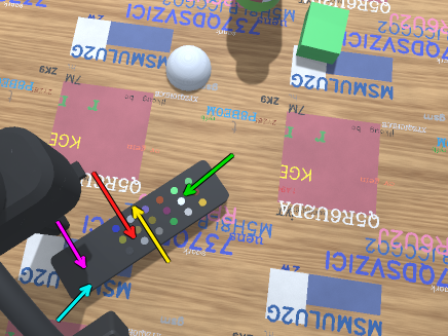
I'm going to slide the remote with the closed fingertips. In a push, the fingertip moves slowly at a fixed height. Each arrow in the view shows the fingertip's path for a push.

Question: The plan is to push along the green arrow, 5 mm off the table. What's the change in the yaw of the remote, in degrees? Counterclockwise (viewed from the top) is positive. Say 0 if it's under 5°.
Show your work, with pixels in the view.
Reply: The push goes from (232, 155) to (185, 193).
In the view, it goes mostly left.
The center of mass is at (142, 228).
The push's line passes through the center of mass.
Pushing left, through the center of mass, slides it with almost no turn.
Answer: 0
